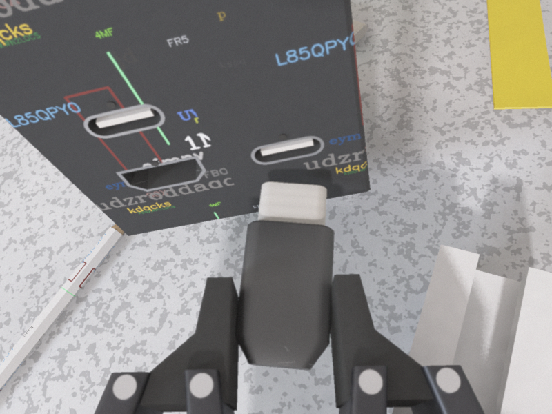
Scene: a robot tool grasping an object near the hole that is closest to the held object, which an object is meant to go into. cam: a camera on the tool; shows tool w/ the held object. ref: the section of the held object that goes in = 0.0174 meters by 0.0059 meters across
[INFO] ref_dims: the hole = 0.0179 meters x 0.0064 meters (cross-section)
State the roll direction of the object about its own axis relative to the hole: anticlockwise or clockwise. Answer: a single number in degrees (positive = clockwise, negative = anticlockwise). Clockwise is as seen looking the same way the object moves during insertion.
+12
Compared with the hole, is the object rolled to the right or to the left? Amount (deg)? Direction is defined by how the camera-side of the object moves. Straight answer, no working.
12 deg right
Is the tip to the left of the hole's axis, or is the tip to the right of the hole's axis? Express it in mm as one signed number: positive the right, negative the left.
+0.7
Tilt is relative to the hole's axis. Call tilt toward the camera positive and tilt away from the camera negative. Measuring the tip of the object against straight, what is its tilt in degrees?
+9°
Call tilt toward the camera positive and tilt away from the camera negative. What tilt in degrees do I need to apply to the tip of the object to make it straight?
-9°
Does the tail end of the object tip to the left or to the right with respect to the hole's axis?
left
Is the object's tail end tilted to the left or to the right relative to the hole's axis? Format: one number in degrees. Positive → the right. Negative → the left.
-10
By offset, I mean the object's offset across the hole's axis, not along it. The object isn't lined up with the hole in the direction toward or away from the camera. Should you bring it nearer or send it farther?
Nearer
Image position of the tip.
(294, 187)
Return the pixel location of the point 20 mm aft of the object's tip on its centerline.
(288, 259)
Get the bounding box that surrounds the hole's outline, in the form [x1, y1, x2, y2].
[254, 138, 320, 162]
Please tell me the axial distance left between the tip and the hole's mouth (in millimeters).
7.6
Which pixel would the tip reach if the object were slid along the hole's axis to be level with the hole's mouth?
(291, 165)
